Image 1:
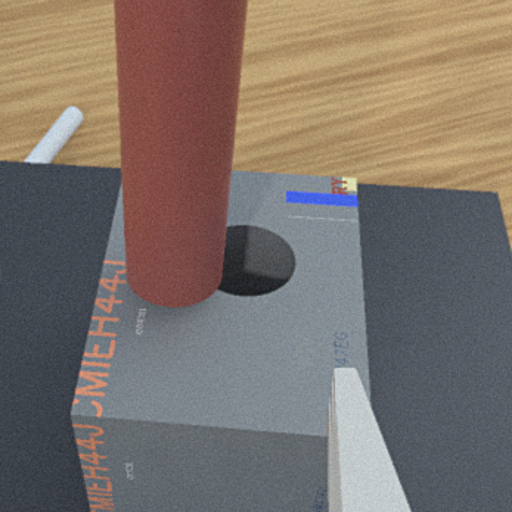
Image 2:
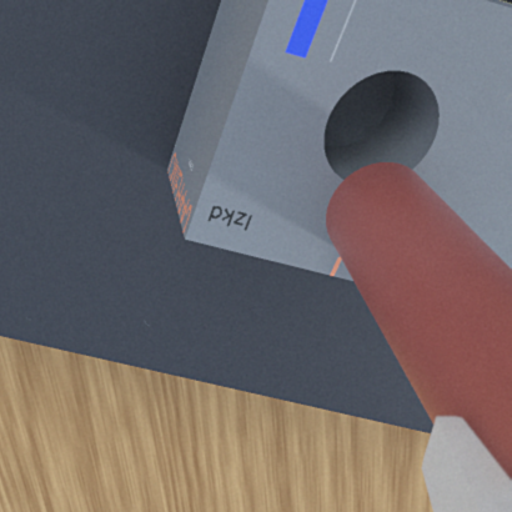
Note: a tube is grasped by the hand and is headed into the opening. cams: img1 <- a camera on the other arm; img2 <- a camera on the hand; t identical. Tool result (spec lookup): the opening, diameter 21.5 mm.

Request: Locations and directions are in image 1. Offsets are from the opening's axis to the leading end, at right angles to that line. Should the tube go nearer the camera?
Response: No
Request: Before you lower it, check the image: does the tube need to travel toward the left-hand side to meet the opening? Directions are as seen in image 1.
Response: No
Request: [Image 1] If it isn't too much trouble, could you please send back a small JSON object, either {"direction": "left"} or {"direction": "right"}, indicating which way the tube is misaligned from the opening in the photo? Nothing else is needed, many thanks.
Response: {"direction": "left"}
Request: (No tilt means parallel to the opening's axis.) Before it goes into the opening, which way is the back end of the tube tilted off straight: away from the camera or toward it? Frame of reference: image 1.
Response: The back end is tilted 2.9° away from the camera.
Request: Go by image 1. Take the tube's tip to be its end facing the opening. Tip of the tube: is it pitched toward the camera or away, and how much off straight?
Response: Toward, 2.9°
